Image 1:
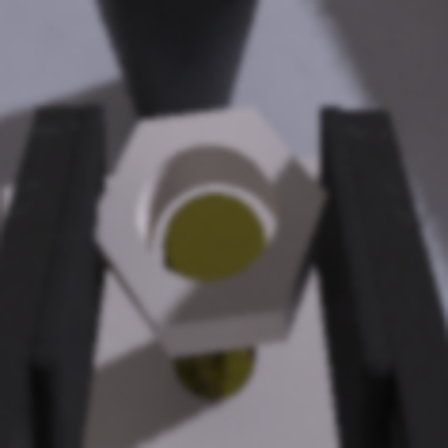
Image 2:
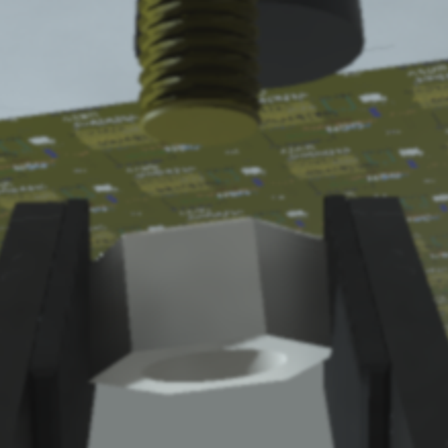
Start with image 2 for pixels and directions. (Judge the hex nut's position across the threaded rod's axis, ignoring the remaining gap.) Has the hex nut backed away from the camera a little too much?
No
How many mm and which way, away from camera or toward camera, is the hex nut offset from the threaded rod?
4.4 mm toward the camera.
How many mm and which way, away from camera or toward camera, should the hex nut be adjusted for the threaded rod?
4.4 mm away from the camera.
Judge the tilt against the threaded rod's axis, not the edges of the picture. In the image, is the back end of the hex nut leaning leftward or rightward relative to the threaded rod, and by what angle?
Rightward, 5°
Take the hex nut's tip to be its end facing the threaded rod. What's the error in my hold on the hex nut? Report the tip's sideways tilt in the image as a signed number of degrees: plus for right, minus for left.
-5°
